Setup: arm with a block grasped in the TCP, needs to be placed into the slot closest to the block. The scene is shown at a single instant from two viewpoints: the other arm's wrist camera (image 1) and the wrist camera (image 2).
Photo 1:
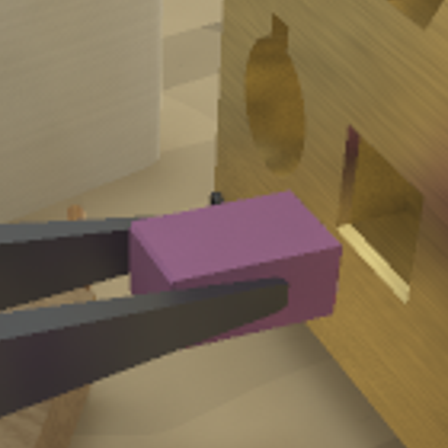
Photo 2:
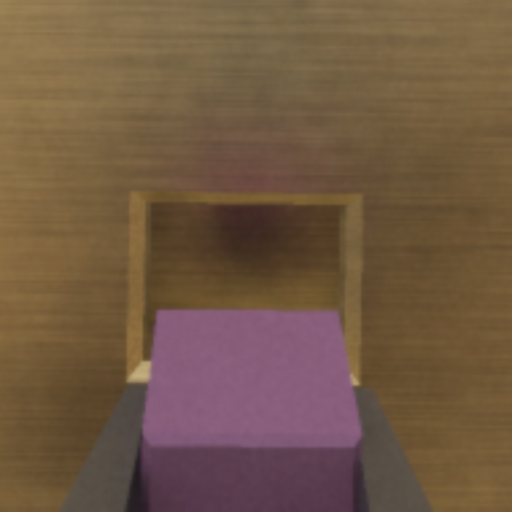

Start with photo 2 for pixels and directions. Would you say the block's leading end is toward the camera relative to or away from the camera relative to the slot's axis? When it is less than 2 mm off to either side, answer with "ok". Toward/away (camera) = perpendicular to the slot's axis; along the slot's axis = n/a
Away
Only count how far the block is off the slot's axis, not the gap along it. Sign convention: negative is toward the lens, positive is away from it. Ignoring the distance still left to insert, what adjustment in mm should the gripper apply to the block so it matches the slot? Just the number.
-5
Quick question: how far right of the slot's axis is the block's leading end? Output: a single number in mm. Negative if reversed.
0
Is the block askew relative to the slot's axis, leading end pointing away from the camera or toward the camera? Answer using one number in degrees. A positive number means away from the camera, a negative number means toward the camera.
0
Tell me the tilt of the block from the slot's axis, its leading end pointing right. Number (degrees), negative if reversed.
-1
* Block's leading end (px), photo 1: (314, 251)
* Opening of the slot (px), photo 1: (377, 213)
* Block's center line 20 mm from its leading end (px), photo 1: (216, 272)
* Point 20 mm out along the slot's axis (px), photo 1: (280, 233)
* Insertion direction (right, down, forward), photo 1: [0.92, -0.24, 0.31]
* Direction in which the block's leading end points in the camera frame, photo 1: [0.92, -0.24, 0.32]
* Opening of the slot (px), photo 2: (244, 287)
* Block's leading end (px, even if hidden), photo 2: (246, 374)
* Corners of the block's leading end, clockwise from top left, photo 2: (164, 314), (329, 315), (327, 435), (162, 433)
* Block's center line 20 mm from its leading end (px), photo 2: (248, 454)
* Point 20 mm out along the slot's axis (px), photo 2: (244, 353)
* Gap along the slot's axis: 13 mm
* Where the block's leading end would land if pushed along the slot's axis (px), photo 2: (246, 332)
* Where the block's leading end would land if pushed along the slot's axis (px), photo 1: (374, 238)
